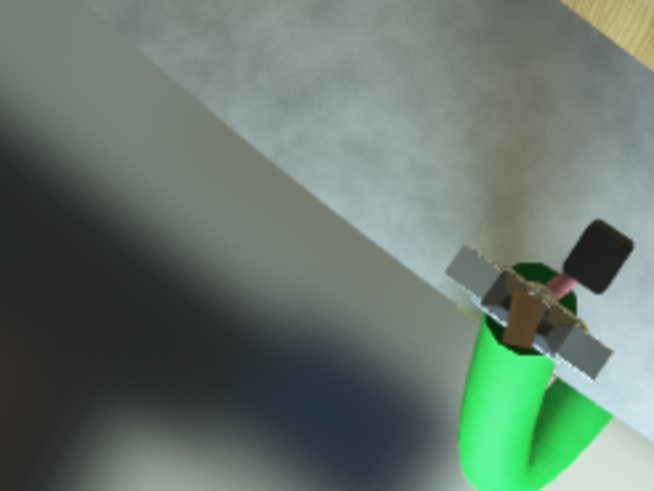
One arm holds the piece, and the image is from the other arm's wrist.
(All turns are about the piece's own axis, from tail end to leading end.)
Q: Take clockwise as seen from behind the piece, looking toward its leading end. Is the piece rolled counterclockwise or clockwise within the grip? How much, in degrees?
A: 23 degrees clockwise
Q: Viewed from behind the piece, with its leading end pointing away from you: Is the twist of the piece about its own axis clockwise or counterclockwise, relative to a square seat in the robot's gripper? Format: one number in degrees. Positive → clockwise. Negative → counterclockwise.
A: 23
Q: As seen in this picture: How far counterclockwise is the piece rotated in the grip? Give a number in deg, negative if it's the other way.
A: 23
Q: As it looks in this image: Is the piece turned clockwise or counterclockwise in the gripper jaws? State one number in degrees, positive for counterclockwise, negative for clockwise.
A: 23
